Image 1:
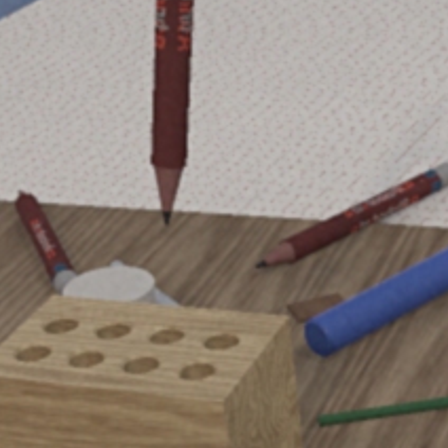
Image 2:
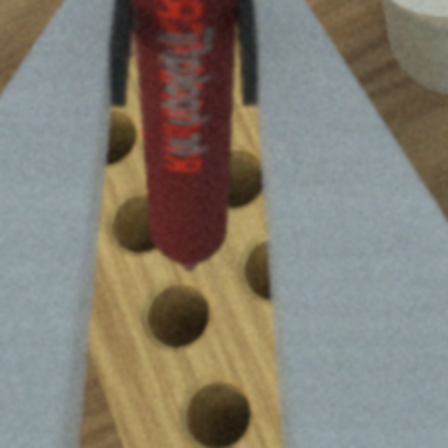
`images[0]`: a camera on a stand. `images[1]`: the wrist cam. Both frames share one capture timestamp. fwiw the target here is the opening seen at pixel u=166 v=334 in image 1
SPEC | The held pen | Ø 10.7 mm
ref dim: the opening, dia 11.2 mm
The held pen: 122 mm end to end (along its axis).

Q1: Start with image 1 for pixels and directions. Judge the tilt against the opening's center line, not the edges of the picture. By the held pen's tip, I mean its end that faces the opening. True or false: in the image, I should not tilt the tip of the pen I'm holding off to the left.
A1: True
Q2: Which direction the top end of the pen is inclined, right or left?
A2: It is inclined to the right.
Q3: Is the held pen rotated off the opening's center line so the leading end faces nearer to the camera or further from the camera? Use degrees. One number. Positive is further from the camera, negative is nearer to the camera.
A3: -9
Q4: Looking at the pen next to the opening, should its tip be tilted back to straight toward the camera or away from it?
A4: Its tip should be tilted back away from the camera.
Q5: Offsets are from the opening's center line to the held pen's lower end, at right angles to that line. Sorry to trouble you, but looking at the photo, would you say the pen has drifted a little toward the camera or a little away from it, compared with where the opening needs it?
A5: toward
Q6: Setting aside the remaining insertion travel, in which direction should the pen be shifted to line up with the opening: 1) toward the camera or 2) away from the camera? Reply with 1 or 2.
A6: 2
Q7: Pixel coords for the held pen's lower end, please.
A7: [166, 224]
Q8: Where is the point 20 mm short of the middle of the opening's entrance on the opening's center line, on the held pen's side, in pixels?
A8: [157, 277]
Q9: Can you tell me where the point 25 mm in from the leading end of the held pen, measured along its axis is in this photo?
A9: [169, 140]
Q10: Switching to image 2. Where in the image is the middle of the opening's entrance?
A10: [274, 267]
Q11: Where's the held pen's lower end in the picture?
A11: [189, 268]
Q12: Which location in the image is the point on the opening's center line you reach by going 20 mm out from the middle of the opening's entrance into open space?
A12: [251, 229]
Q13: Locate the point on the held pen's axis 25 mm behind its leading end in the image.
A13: [188, 208]
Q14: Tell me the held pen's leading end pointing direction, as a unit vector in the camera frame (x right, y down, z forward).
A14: [0.00, 0.51, 0.86]
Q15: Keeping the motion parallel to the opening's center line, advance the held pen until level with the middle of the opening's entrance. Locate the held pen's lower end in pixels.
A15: [249, 346]
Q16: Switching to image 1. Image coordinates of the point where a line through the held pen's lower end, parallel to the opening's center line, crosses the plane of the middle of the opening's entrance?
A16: [185, 351]
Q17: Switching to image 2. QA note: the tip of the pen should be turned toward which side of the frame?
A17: Right
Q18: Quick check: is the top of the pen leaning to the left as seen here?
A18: No.
